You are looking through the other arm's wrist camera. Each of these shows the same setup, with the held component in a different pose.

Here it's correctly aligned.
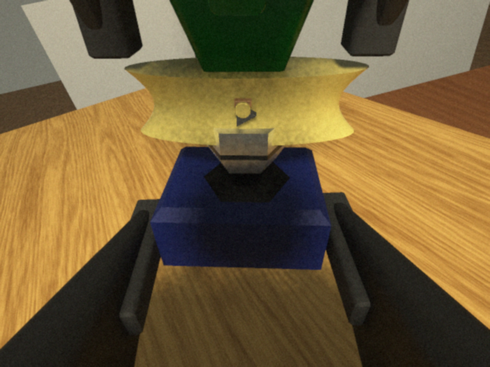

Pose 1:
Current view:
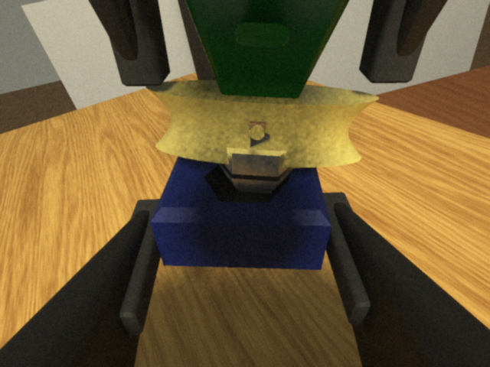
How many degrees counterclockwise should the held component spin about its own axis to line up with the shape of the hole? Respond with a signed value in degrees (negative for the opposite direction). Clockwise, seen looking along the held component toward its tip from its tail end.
2

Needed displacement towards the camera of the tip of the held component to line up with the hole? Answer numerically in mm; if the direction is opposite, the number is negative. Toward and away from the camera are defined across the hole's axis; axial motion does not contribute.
-1.2
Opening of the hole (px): [246, 177]

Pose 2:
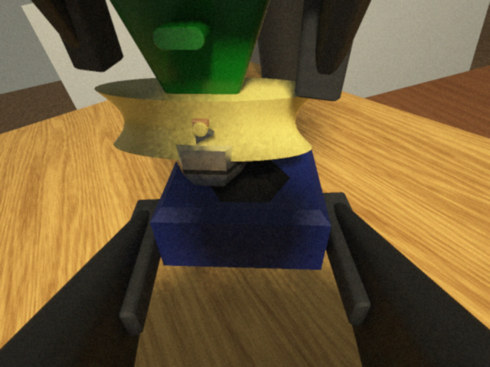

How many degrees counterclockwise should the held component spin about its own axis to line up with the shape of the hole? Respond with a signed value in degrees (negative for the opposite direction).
2

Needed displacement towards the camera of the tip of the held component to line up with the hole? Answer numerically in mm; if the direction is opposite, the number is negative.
1.9
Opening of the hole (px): [246, 177]

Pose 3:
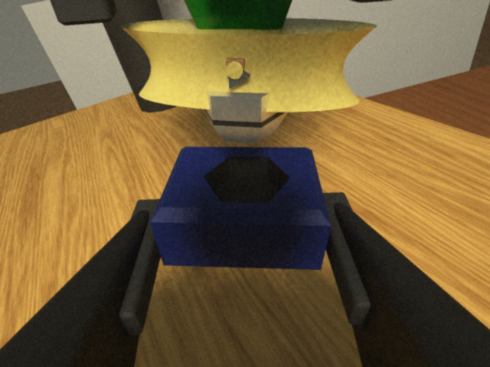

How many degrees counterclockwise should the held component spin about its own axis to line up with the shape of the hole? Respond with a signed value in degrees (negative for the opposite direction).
7

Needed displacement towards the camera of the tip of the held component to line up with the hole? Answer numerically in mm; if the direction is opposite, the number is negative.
1.7
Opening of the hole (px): [246, 177]

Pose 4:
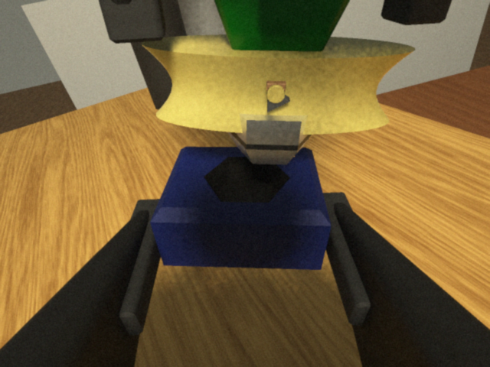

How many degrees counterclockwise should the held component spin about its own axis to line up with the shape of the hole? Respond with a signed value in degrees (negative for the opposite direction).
-1

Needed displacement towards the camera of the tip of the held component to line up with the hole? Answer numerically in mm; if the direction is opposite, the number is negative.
-2.5
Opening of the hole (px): [246, 177]

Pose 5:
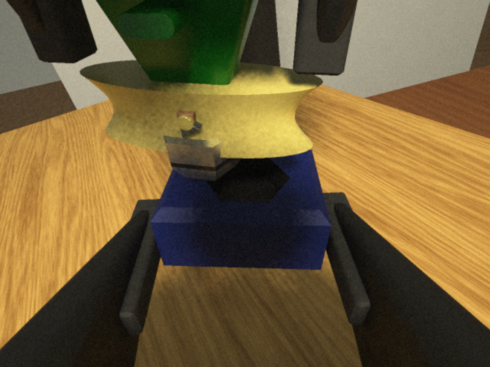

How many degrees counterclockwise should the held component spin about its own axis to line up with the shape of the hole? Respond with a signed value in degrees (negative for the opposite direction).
9
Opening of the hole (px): [246, 177]

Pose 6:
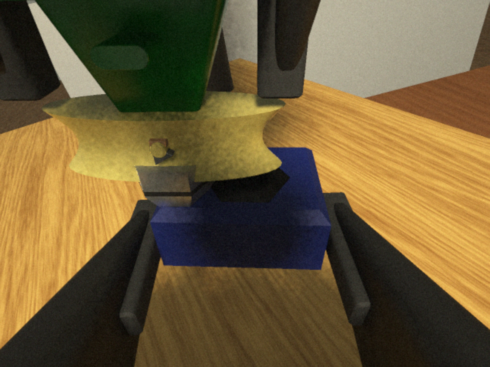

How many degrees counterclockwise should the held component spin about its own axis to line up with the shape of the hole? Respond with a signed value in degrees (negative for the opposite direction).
-1

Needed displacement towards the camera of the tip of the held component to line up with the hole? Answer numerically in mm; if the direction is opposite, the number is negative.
-2.0
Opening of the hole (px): [246, 177]

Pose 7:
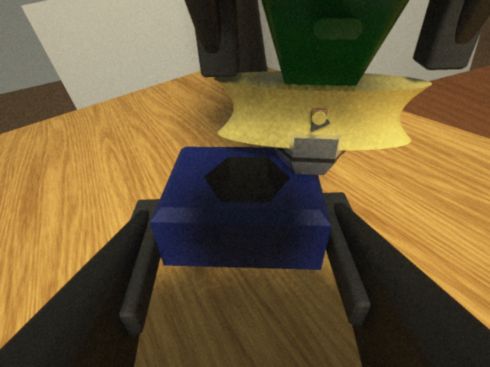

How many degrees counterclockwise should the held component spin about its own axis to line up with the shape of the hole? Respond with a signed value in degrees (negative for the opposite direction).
3

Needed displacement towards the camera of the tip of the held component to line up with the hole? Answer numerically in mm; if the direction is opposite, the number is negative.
6.9
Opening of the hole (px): [246, 177]
